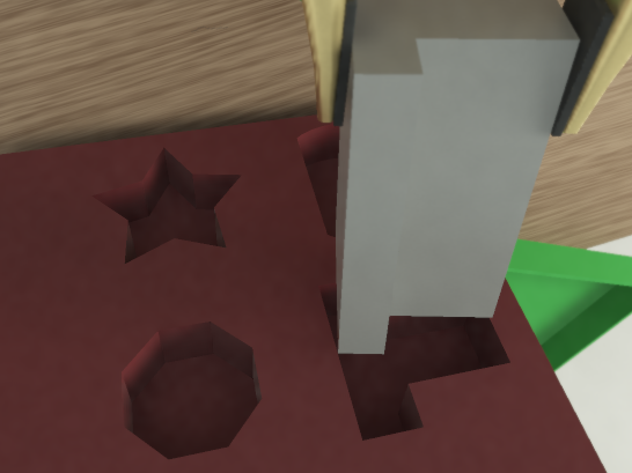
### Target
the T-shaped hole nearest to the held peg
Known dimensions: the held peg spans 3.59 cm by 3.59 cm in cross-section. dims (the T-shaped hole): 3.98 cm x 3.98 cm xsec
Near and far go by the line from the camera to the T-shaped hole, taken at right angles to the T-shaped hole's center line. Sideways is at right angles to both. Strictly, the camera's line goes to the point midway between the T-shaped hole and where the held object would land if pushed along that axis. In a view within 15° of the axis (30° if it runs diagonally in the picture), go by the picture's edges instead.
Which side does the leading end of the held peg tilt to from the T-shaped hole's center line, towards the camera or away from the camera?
Towards
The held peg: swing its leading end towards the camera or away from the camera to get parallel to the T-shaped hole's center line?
Away
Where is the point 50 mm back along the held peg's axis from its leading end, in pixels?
(438, 127)
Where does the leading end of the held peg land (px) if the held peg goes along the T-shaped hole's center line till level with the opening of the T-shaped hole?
(405, 309)
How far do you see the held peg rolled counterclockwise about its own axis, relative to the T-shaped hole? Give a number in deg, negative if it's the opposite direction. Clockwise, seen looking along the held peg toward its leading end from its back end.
-14
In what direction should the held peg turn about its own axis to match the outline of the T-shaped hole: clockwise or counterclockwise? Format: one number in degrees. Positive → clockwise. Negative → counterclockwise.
-14
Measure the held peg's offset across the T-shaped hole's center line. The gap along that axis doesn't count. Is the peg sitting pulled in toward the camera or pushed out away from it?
Pushed out away from the camera, 7.2 mm.
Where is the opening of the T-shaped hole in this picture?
(417, 341)
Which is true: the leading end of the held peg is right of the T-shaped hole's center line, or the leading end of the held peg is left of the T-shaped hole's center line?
Left
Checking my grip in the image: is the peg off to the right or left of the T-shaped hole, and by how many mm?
Left, 5.2 mm
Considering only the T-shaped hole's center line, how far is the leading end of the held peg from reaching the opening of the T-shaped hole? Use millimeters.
9.6 mm
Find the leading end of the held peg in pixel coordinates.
(411, 288)
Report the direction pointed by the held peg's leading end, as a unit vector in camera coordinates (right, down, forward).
[0.01, 0.76, 0.65]
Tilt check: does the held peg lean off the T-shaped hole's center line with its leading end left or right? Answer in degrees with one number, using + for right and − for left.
4
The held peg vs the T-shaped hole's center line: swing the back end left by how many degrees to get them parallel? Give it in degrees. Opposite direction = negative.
-4
